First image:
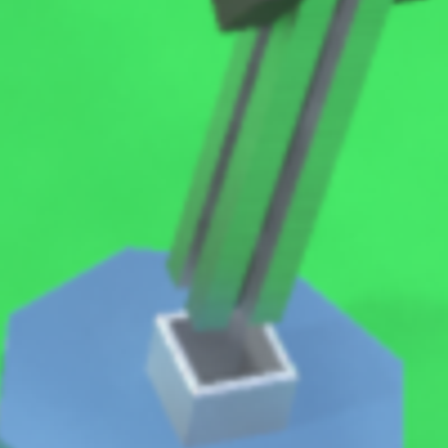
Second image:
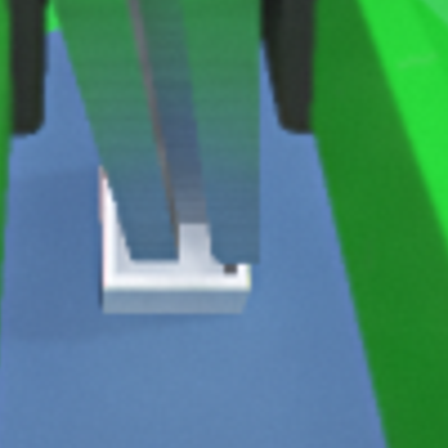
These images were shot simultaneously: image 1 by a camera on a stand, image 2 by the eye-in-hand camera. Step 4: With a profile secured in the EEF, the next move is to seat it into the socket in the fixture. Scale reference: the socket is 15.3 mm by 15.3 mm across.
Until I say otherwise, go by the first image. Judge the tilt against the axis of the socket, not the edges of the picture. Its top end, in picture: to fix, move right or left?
left
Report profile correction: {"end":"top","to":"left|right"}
{"end":"top","to":"left"}
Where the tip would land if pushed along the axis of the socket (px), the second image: (188, 220)
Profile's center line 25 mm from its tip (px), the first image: (257, 187)
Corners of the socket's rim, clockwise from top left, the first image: (167, 320), (252, 304), (286, 371), (200, 386)
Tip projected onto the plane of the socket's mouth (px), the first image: (213, 341)
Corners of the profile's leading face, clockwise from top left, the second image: (131, 128), (252, 128), (260, 263), (131, 262)
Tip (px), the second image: (193, 193)
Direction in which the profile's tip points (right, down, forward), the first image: [-0.07, 0.72, 0.69]
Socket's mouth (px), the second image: (173, 208)
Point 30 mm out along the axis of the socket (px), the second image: (185, 132)
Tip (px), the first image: (222, 294)
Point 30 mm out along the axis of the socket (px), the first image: (252, 222)
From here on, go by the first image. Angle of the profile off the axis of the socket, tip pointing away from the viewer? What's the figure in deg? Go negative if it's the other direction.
-2.8
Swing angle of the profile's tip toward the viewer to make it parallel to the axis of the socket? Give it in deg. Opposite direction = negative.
-2.8
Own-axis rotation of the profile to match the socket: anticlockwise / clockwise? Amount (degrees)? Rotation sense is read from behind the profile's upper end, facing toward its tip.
1.4 degrees anticlockwise
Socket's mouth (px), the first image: (226, 345)
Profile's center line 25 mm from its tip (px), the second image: (184, 126)
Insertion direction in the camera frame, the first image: [0.02, 0.71, 0.70]
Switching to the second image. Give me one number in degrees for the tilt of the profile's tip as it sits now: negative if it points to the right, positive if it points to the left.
-5.5°
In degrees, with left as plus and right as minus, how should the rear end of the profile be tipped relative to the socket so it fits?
-5.5°
